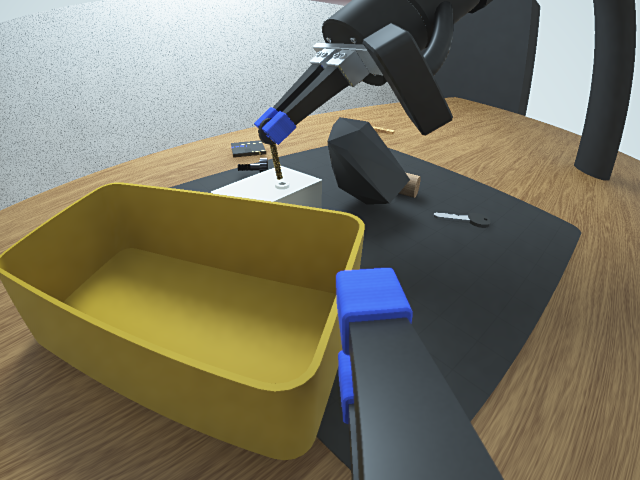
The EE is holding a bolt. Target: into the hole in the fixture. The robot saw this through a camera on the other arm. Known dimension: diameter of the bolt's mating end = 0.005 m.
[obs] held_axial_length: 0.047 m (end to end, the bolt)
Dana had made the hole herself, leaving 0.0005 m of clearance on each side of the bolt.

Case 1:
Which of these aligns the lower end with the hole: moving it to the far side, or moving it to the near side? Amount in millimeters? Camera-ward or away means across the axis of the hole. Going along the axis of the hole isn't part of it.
Far side, 13.2 mm

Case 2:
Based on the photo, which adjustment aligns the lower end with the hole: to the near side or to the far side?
Far side

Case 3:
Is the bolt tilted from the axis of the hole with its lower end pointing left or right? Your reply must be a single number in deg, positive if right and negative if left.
10
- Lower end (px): (279, 178)
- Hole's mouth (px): (282, 183)
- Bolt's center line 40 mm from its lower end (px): (269, 127)
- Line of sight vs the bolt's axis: 68°
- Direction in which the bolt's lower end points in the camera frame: [0.15, 0.82, 0.55]
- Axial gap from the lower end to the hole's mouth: 9.7 mm
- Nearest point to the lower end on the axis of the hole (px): (281, 172)
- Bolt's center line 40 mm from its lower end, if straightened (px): (278, 126)
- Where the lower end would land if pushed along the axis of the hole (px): (280, 190)
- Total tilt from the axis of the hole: 10°
